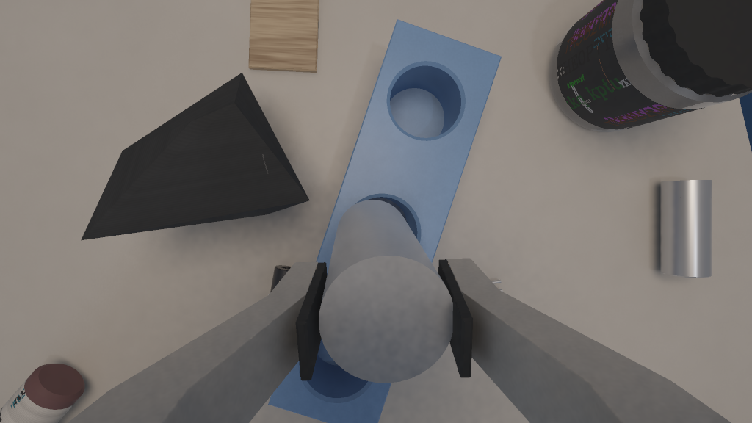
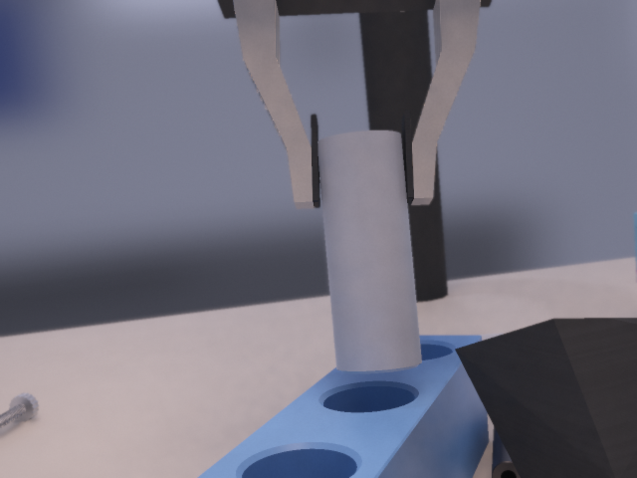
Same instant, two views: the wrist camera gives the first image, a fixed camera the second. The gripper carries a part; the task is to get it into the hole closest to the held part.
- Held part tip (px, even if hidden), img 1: (372, 234)

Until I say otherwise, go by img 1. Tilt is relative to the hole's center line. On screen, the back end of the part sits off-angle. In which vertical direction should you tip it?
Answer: Up

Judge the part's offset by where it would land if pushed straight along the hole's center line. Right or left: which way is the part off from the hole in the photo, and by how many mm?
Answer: Left, 4.3 mm

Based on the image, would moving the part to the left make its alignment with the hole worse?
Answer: Yes
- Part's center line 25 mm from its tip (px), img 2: (372, 291)
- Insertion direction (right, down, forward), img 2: [0.09, 0.99, 0.11]
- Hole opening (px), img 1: (381, 233)
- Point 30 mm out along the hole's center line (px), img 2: (360, 305)
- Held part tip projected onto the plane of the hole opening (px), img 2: (381, 395)
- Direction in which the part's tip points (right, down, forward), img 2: [0.09, 1.00, -0.04]
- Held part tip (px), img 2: (379, 368)
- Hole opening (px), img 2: (368, 395)
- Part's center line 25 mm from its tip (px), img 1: (375, 252)

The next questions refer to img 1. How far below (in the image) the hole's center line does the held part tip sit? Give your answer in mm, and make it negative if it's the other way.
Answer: -0.2
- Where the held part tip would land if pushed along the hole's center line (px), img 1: (371, 232)
